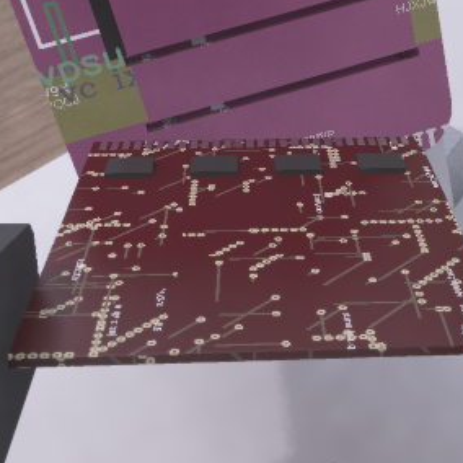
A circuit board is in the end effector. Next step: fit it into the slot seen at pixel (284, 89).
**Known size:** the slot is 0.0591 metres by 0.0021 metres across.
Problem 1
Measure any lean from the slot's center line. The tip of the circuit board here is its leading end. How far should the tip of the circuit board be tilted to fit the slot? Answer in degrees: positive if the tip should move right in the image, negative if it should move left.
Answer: -6°
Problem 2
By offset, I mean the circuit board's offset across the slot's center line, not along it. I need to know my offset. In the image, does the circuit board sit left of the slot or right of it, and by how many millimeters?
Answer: Left of it, 8.8 mm
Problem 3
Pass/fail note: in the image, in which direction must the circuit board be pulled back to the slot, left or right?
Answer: Right
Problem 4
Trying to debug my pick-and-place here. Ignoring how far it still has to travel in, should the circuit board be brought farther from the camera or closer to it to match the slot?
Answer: Farther
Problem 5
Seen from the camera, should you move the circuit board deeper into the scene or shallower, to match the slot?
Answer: Deeper
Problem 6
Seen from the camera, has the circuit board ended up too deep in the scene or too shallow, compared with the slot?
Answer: Too shallow
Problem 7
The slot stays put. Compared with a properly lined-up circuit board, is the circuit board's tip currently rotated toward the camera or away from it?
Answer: The tip is rotated 7° away from the camera.
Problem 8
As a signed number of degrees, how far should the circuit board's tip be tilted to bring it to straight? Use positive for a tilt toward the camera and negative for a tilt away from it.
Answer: +7°
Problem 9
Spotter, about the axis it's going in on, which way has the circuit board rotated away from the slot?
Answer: Clockwise
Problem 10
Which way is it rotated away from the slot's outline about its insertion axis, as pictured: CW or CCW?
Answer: CW
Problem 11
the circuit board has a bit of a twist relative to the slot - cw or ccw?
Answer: cw
